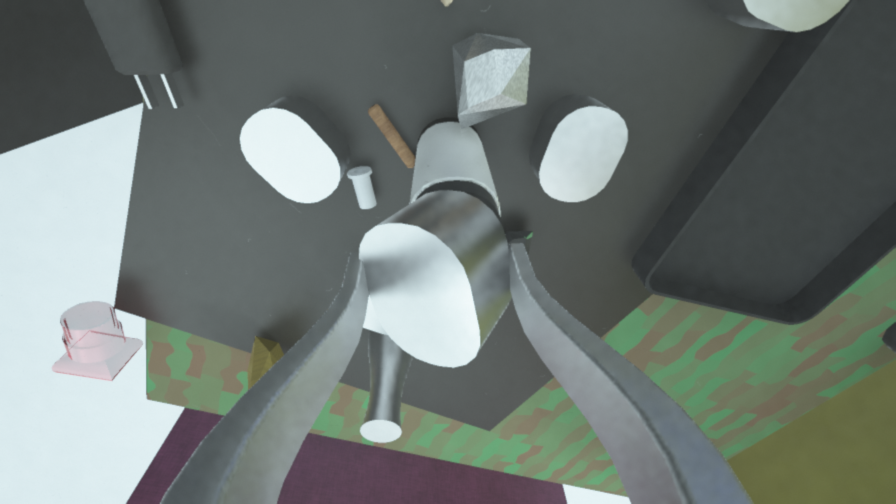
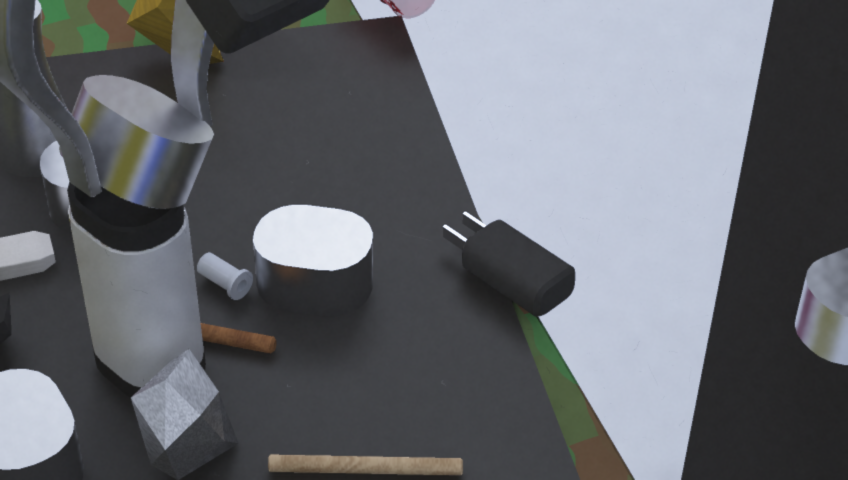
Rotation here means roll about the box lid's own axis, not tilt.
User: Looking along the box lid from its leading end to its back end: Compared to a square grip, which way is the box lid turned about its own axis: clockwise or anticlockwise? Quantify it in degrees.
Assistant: 11.3° clockwise

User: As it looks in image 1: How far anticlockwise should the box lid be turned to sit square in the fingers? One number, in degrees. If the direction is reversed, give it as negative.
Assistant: -11.3
